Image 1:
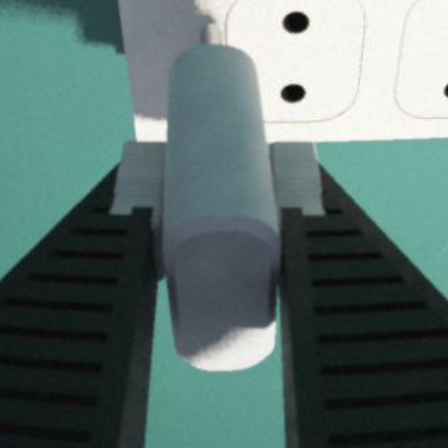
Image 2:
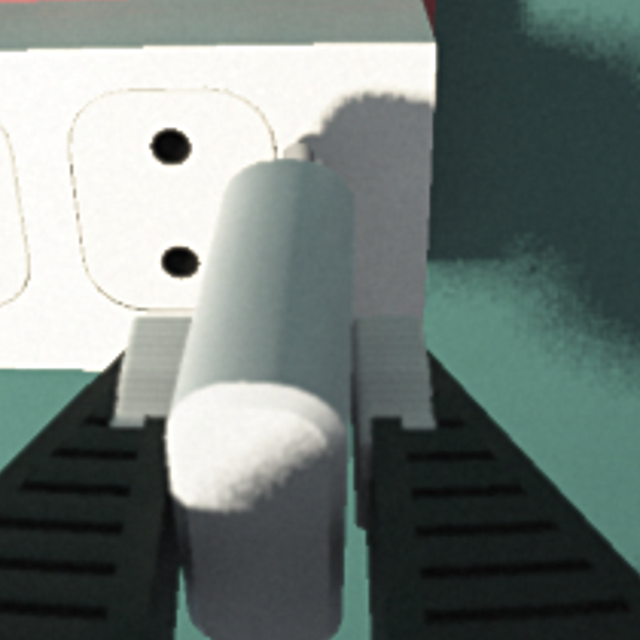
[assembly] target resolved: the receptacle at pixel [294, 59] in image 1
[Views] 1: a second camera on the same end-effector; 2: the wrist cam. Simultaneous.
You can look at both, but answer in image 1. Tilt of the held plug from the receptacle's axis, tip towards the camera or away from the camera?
Away

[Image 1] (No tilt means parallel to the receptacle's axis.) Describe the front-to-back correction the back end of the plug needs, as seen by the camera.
Leaning away from the camera

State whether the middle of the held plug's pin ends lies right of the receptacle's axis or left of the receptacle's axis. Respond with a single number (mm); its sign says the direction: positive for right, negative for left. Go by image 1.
-17.7

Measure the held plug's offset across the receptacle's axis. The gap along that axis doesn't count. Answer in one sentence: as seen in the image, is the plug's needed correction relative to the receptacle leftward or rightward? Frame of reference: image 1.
Its needed correction is rightward.

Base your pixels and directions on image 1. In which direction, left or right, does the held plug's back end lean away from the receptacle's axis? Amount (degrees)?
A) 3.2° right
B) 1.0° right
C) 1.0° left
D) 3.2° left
A

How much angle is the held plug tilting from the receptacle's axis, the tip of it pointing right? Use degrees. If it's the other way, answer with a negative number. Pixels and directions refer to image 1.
-3.2
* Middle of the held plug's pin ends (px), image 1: (212, 69)
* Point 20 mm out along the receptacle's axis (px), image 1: (301, 121)
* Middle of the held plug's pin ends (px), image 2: (298, 214)
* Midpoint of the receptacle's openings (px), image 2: (175, 206)
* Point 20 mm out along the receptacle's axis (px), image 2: (159, 283)
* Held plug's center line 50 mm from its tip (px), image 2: (268, 469)
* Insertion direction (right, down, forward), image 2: [0.00, -0.44, 0.90]
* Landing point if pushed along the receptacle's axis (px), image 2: (298, 204)
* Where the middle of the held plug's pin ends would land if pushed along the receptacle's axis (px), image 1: (212, 61)

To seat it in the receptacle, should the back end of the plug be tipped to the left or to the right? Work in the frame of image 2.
right

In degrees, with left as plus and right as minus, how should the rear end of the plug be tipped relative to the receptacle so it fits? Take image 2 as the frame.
-2.9°
